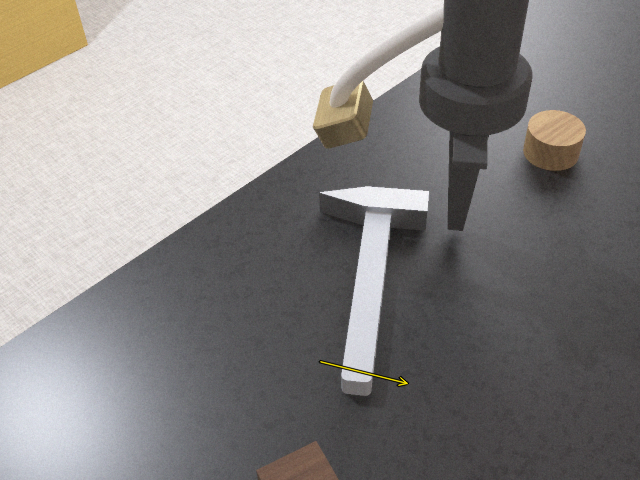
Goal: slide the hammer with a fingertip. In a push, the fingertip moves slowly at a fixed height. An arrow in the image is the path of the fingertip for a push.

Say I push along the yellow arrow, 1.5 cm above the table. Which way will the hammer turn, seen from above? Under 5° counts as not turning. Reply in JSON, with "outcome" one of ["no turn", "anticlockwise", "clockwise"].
{"outcome": "anticlockwise"}
